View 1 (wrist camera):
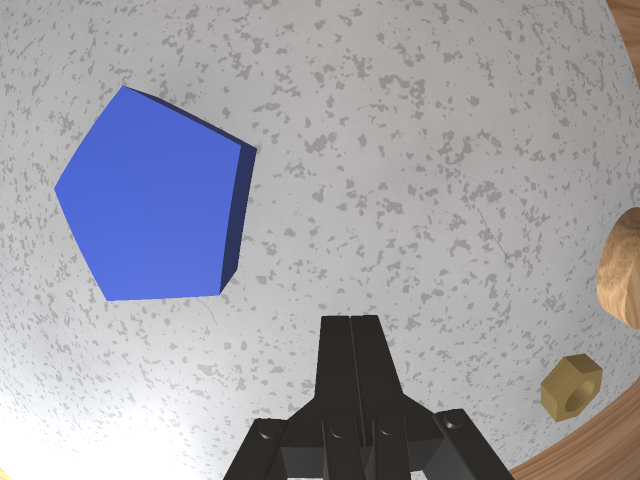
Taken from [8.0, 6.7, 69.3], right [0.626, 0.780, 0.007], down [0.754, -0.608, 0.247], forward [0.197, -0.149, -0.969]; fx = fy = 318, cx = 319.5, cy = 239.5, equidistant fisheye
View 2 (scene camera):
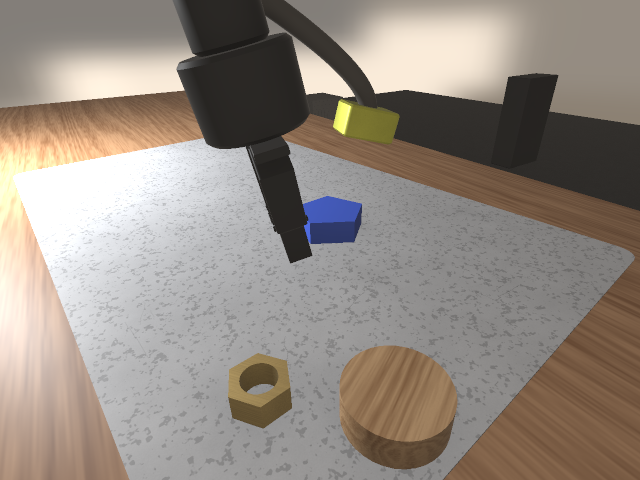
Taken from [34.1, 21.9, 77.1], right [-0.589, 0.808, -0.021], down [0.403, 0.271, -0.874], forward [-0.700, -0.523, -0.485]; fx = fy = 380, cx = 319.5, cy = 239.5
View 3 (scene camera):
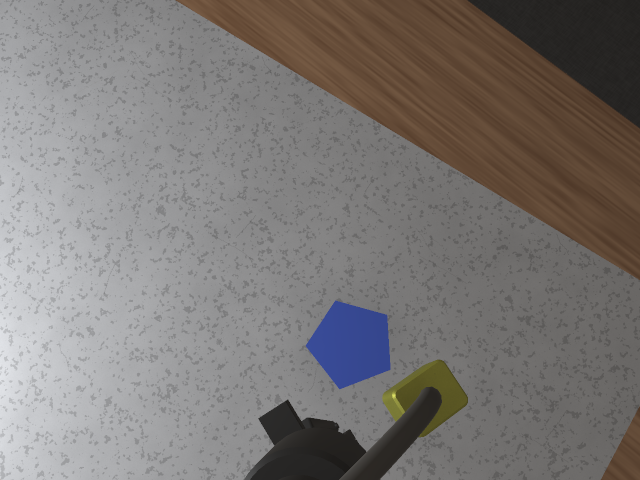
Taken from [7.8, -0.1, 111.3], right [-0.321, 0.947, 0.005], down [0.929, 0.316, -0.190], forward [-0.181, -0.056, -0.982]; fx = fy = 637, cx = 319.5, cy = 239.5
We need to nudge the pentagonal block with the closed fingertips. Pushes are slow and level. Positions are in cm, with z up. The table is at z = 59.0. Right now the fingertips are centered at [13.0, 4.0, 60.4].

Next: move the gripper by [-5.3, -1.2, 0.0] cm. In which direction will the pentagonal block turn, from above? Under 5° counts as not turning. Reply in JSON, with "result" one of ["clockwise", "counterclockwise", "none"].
{"result": "none"}

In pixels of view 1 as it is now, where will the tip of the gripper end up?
[208, 236]

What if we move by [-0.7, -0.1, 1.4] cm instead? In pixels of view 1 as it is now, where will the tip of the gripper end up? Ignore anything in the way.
[335, 350]

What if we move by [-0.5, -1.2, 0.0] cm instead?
[310, 347]
